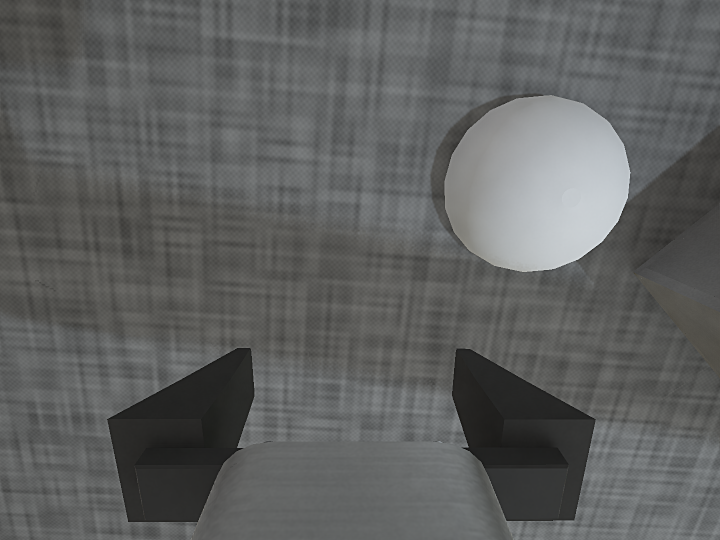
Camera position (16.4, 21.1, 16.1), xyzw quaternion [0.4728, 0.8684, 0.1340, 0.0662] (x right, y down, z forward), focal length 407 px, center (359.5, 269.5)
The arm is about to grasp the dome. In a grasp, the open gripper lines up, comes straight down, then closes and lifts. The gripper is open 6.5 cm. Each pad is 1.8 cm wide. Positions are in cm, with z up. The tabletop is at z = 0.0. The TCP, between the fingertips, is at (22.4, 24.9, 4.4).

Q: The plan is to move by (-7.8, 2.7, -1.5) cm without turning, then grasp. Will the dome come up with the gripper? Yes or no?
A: No

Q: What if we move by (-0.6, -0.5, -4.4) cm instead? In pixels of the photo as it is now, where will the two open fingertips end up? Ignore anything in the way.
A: (275, 298) and (429, 299)

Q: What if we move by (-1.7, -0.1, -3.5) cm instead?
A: (293, 292) and (457, 293)

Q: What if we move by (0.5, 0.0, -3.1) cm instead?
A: (266, 340) and (428, 340)
